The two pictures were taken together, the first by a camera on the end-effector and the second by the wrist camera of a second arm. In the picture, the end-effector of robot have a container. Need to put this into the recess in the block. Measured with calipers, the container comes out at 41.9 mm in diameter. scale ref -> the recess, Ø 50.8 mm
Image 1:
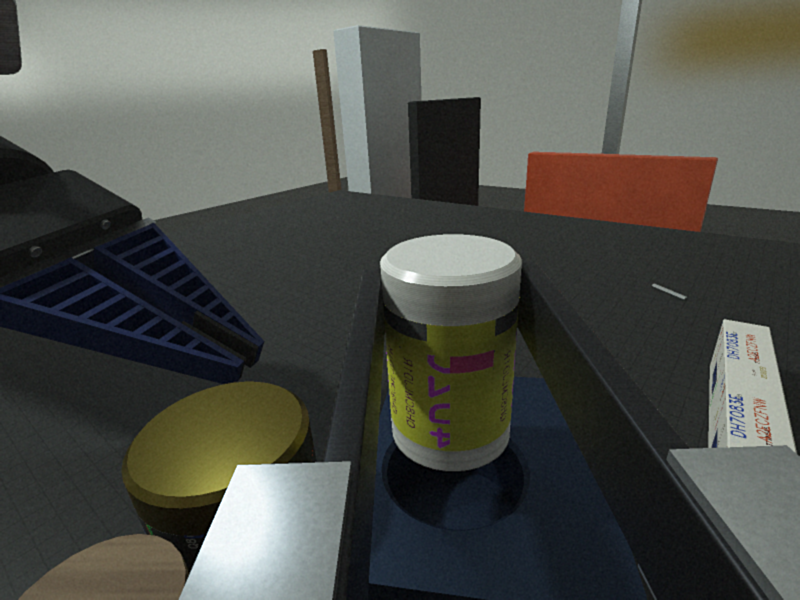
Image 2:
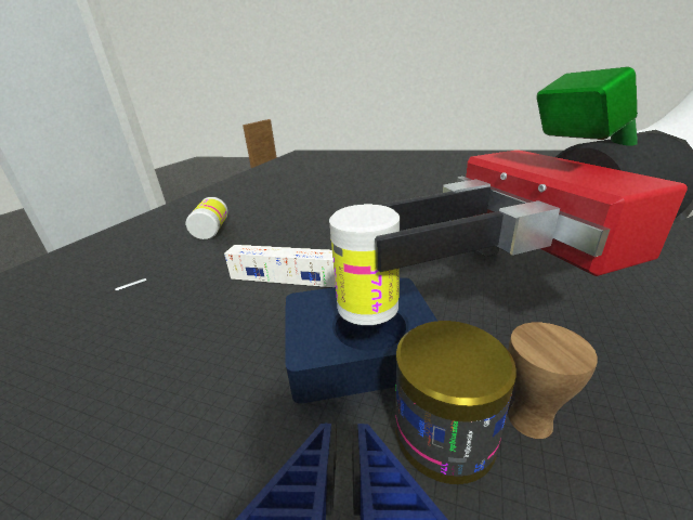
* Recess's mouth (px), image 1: (454, 465)
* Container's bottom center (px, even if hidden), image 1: (450, 430)
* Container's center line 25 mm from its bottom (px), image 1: (450, 373)
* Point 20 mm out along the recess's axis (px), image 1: (454, 423)
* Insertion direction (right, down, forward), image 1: [0.05, 0.91, 0.42]
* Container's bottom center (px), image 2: (367, 307)
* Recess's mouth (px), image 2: (370, 323)
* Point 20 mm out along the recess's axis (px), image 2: (369, 300)
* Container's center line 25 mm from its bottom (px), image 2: (366, 276)
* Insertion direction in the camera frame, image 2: [0.06, 0.88, 0.47]
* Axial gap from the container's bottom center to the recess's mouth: 15 mm
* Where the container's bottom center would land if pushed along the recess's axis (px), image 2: (368, 325)
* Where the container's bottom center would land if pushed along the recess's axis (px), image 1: (450, 462)
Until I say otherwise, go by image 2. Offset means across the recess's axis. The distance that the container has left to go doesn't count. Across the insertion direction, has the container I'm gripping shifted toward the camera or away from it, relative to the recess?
It has shifted toward the camera.
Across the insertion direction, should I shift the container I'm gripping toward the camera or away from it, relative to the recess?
I should shift it away from the camera.
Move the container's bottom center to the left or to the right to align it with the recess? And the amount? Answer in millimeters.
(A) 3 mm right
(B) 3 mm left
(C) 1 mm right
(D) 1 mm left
C
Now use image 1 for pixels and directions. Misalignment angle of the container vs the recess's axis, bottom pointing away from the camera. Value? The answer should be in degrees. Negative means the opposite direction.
0
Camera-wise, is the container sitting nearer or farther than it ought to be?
farther
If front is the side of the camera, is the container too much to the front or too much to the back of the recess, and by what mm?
Too much to the back, 2 mm.
